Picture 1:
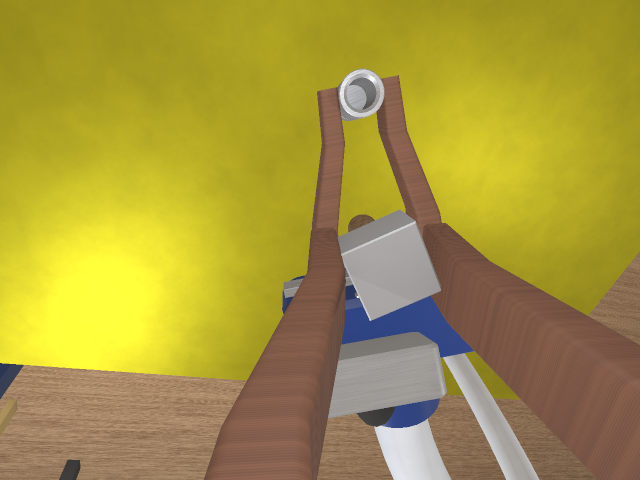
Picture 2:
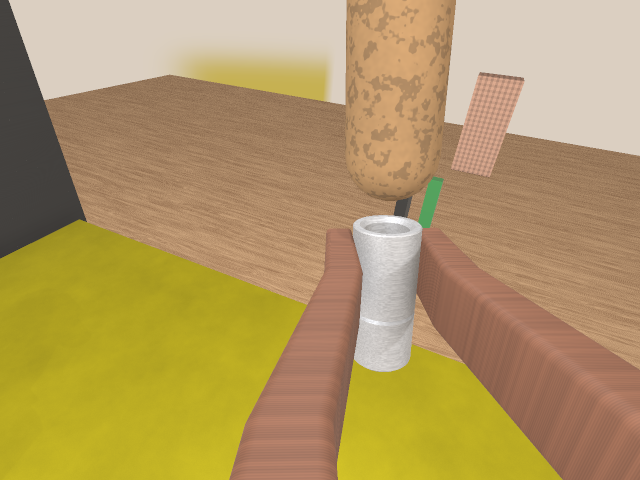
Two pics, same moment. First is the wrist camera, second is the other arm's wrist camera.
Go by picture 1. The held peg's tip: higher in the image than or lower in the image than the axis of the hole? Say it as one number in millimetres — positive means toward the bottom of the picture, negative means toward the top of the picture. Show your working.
Tip at (360, 225), hole at (362, 93)
Gap along the axis ≈ 23.9 mm
Pushed straight in, it lands at (353, 214)
Its miss has a component of 121.0 px toward the bottom of the picture
Scale that way ≈ 2.01 px/mm
Offset = 121.0 / 2.01 = 60.2 mm
So: 60.2
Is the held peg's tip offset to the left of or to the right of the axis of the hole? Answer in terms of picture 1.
left
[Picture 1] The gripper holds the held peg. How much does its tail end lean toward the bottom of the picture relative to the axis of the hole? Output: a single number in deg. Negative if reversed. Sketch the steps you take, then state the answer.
Tip at (360, 225)
50 mm back along its center line: (383, 260)
If it were straight, that would be at (384, 262)
The difference has a component of 1.4 px toward the top of the picture
At about 2.82 px/mm, that's 1.4 / 2.82 = 0.5 mm
Its tail end leans asin(0.5 / 50) = 1° that way, so its tip points toward the bottom of the picture
So: -1
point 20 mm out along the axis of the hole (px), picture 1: (369, 88)
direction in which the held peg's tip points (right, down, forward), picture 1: [-0.03, -0.27, 0.96]
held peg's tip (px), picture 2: (389, 198)
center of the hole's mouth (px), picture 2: (387, 224)
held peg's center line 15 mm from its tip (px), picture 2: (395, 91)
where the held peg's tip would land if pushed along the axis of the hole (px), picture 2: (381, 332)
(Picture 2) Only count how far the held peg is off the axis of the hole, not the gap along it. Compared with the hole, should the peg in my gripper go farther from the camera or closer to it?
It should go farther from the camera.
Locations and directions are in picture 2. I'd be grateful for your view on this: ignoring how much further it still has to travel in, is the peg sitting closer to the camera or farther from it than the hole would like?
closer
